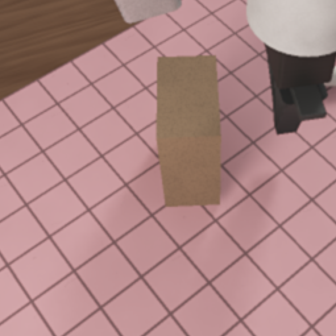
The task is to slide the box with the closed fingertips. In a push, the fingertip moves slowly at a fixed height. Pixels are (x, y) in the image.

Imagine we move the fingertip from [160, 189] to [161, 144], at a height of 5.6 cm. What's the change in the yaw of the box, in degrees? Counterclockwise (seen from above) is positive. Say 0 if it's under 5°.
-19

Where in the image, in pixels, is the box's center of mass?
[189, 133]
